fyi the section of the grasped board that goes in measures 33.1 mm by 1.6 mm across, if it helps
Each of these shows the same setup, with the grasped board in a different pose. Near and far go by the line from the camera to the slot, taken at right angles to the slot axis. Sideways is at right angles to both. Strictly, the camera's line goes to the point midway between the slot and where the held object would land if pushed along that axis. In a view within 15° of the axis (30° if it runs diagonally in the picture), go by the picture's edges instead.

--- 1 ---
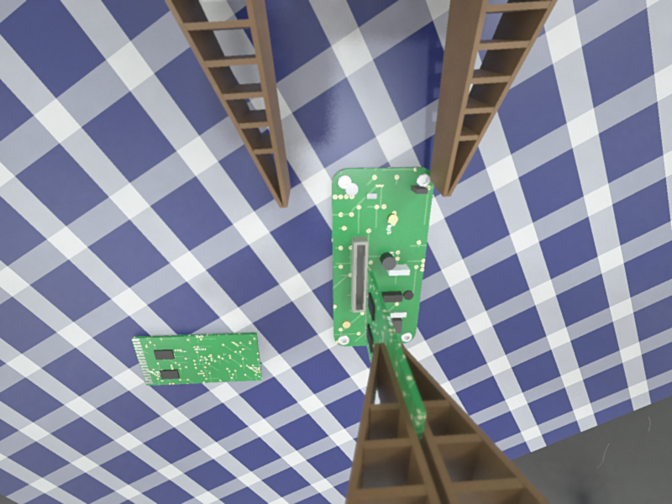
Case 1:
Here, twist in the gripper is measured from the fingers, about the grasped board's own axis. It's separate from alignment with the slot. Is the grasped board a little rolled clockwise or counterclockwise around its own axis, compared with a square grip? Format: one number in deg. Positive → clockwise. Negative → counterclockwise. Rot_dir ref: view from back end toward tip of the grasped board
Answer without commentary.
0
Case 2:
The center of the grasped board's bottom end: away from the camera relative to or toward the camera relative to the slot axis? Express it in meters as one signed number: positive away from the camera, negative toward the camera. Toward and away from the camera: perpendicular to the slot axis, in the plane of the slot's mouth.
-0.0004
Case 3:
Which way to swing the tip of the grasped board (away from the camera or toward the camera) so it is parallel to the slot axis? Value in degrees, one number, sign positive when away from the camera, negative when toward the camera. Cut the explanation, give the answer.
0
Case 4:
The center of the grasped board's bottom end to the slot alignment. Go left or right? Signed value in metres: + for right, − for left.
-0.0001
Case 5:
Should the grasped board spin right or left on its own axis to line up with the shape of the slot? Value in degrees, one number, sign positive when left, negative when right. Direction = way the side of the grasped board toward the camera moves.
0
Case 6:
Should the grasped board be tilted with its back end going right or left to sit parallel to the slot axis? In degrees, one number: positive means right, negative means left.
0
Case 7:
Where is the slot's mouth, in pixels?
(360, 279)
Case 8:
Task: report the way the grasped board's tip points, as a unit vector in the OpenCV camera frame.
[-0.06, -0.39, 0.92]

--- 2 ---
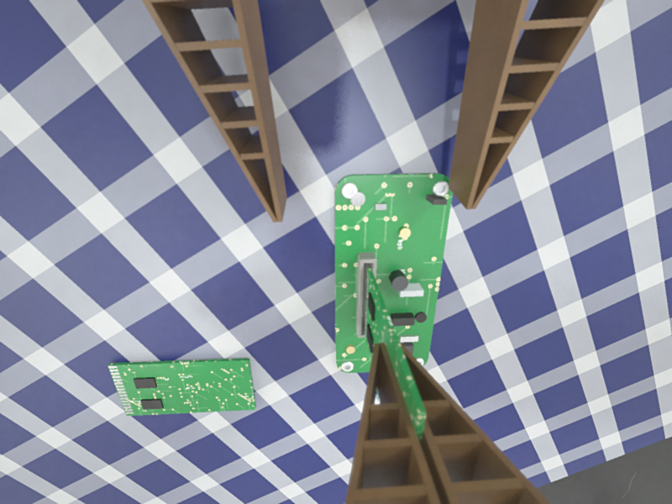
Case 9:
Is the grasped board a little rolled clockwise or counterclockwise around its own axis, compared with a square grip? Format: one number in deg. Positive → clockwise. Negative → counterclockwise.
0
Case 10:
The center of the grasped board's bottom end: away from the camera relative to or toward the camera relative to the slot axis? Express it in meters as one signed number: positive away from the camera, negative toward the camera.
0.0000
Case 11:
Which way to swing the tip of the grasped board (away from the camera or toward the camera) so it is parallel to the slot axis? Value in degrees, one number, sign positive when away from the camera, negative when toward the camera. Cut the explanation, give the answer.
0
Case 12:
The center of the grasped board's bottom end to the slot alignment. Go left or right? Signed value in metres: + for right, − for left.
0.0000
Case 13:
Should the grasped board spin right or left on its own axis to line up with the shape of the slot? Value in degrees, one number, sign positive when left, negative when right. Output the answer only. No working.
0
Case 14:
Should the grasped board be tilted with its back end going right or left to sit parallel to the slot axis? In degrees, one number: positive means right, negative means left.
0
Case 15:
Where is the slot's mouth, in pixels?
(366, 301)
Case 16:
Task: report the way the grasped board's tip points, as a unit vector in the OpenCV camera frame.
[-0.06, -0.39, 0.92]

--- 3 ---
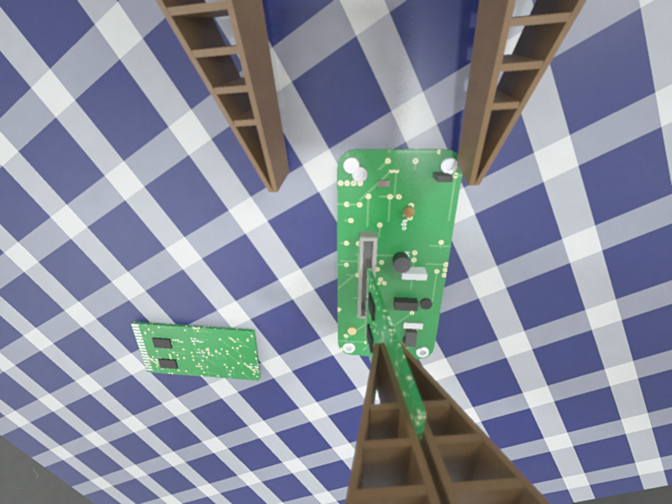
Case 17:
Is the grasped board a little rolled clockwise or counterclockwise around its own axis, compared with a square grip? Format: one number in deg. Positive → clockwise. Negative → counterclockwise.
0
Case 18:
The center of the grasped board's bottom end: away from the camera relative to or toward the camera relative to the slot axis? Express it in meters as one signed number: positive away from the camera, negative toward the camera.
0.0089
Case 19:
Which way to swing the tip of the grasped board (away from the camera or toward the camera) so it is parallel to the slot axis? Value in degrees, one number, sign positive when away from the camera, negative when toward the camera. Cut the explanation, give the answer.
0
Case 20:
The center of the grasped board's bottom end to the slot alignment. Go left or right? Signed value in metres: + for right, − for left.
-0.0003
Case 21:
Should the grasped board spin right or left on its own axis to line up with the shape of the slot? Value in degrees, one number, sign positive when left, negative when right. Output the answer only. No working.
0
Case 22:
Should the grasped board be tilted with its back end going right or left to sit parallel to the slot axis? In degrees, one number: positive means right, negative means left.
-9
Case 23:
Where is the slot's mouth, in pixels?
(366, 280)
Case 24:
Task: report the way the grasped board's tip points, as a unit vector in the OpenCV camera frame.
[-0.06, -0.39, 0.92]

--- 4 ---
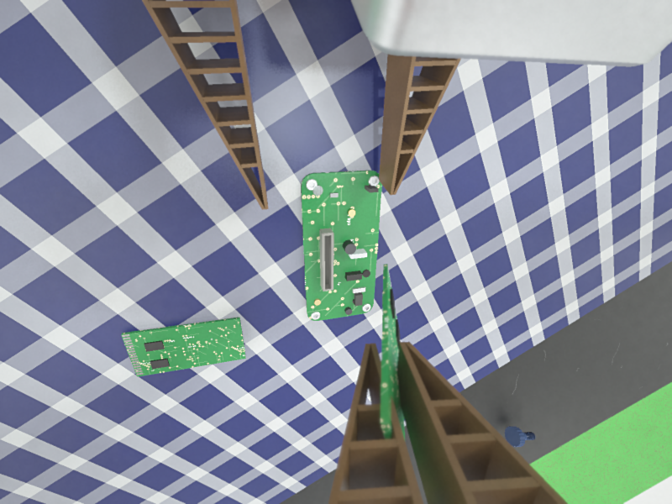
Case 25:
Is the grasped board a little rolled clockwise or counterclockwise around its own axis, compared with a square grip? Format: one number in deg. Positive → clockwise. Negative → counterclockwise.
-13
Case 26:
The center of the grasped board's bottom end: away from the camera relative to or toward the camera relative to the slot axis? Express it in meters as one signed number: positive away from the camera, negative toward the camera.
-0.0046
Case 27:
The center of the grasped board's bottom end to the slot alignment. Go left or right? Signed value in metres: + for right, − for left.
-0.0176
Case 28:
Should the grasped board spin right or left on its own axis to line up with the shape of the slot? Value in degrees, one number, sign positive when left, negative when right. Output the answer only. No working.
-13
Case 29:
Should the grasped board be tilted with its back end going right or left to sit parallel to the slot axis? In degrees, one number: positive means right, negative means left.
21
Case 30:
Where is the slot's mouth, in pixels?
(328, 263)
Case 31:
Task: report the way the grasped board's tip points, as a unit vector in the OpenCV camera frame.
[0.15, -0.46, 0.88]

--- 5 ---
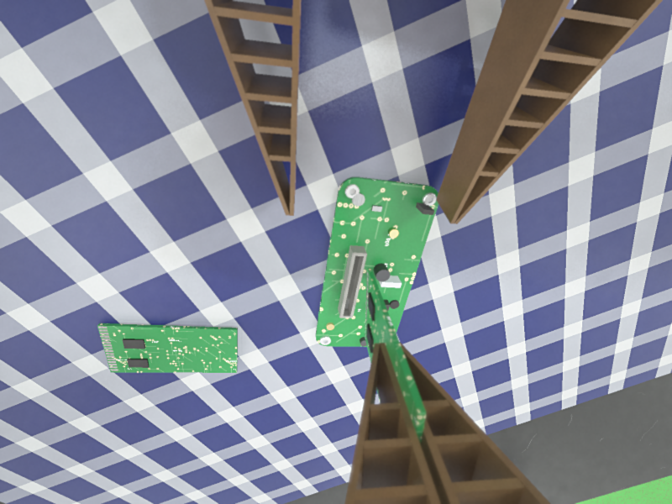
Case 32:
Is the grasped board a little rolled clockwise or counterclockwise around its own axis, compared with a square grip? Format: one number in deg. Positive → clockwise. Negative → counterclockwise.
0
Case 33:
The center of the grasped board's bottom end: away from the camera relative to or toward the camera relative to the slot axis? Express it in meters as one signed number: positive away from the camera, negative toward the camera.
-0.0053
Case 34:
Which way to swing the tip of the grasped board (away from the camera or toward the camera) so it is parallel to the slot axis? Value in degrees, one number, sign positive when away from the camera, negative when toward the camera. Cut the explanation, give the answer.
-7
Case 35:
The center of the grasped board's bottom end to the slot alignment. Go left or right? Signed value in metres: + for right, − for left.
-0.0042
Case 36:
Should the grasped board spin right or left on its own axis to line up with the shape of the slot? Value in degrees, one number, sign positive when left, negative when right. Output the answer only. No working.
-8
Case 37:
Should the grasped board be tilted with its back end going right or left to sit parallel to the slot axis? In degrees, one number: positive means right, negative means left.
2
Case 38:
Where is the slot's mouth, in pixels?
(352, 287)
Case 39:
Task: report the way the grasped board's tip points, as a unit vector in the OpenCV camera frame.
[-0.06, -0.39, 0.92]
